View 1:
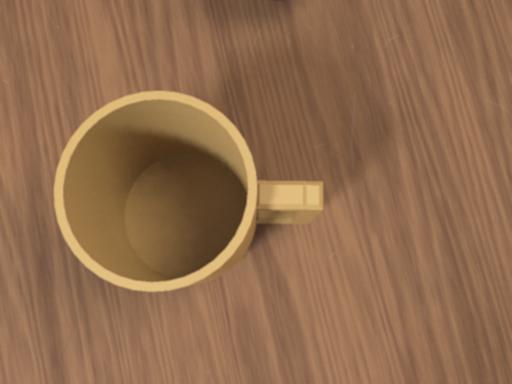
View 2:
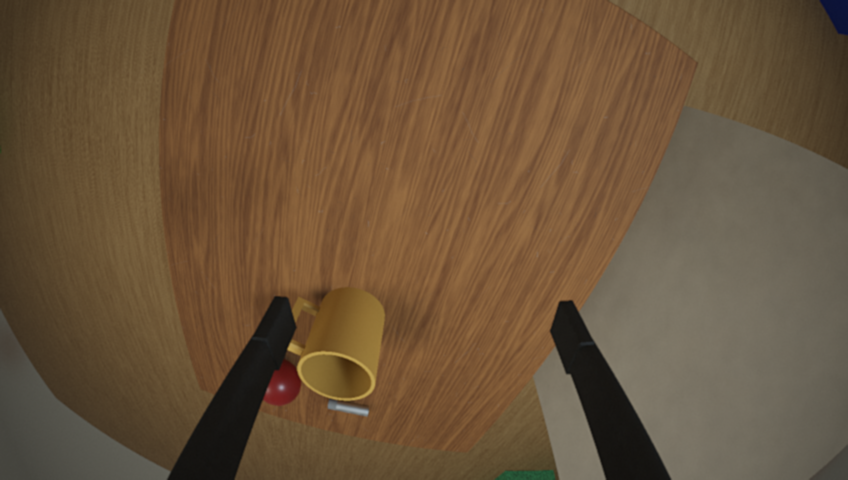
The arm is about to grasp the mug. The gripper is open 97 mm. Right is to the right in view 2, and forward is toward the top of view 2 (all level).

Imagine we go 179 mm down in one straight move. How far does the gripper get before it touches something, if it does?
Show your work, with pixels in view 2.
Path of the gripper's tip: (423, 318) to (425, 169)
Height above the table: 214 mm to 35 mm
Nothing is in the way.
Answer: All the way
